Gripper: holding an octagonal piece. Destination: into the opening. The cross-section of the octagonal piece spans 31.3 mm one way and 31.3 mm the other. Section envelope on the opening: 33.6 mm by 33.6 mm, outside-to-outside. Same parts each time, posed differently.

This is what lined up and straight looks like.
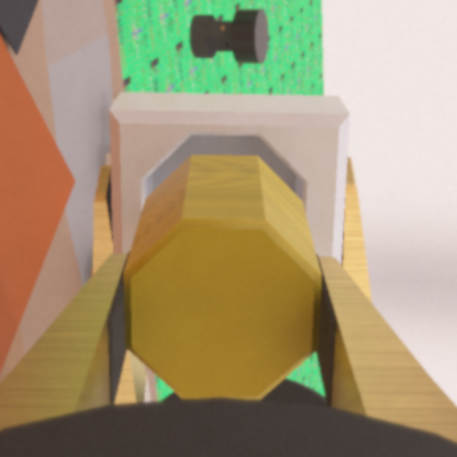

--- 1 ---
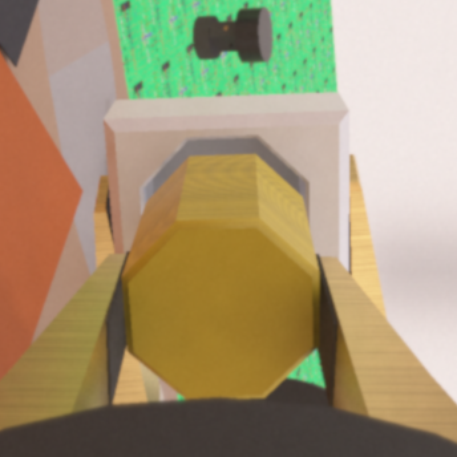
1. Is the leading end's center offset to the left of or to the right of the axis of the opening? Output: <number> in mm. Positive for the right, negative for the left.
0

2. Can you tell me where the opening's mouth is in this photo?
x=225, y=218

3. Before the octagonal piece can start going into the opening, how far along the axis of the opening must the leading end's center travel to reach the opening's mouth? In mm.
6 mm

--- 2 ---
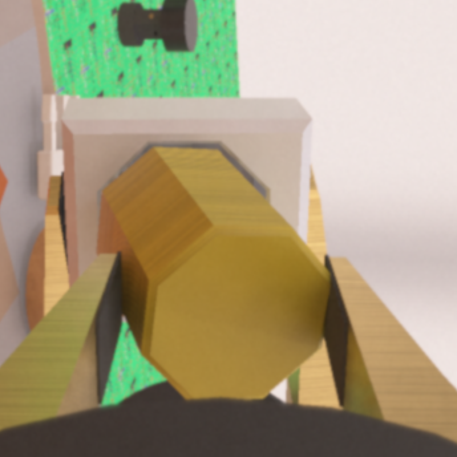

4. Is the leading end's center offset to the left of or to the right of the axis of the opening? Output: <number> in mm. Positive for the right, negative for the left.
-2

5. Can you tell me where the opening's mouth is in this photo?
x=184, y=224

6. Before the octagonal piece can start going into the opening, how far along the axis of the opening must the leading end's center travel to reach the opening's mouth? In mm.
3 mm

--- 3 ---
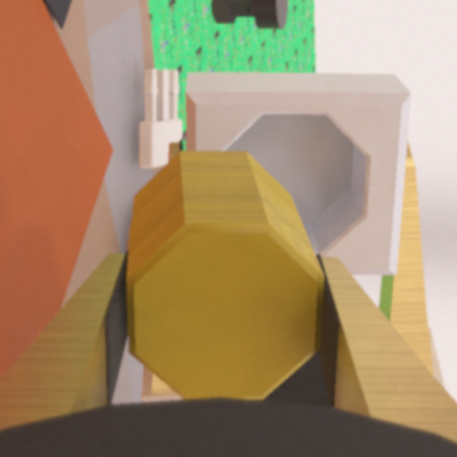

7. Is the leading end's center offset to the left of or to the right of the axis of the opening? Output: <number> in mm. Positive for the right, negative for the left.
-18

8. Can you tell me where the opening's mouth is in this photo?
x=292, y=187

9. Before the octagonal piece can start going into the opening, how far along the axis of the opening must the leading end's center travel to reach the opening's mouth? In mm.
24 mm

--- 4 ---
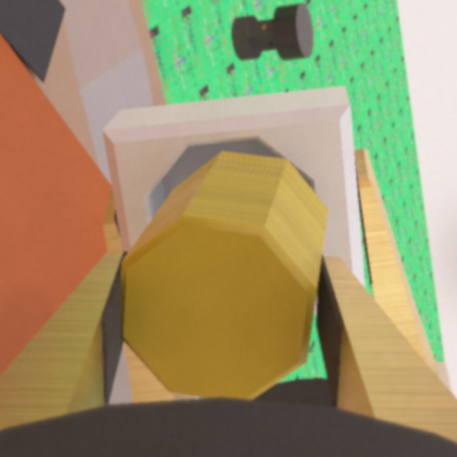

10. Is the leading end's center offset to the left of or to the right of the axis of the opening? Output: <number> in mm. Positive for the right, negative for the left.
3

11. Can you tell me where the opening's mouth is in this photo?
x=232, y=222

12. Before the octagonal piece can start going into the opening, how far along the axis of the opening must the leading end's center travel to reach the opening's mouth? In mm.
3 mm

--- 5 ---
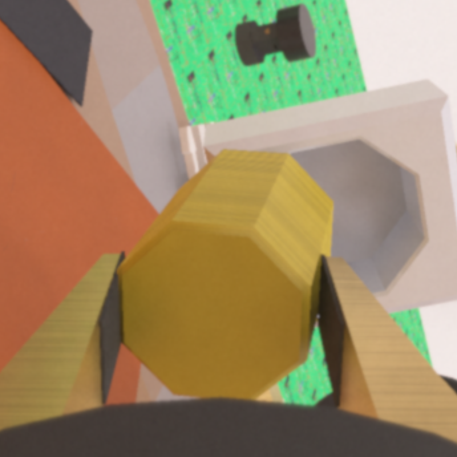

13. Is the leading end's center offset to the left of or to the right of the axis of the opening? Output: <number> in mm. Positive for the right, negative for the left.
-17

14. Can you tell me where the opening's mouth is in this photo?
x=339, y=224

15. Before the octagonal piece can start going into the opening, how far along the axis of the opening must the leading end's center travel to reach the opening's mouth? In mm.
3 mm

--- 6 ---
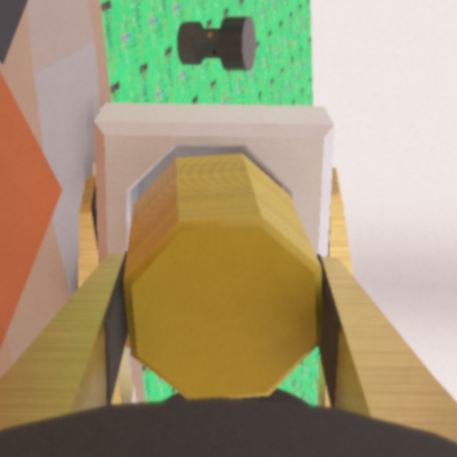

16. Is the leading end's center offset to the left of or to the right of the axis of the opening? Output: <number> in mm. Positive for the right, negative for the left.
1

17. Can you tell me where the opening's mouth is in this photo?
x=209, y=224

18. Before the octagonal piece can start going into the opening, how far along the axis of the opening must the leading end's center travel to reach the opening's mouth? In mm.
10 mm

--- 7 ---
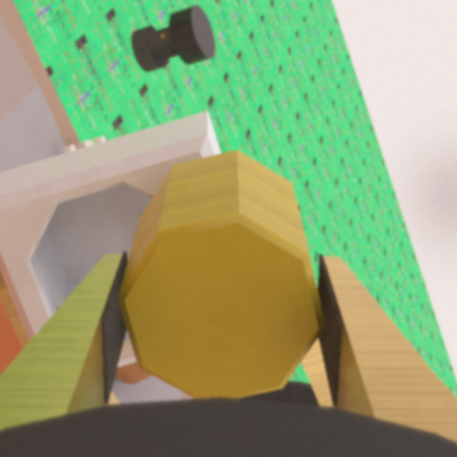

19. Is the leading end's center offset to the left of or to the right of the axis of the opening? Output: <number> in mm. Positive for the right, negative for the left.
21

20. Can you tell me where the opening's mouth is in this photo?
x=117, y=268

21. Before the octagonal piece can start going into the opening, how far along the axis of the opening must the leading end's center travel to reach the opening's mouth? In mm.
2 mm
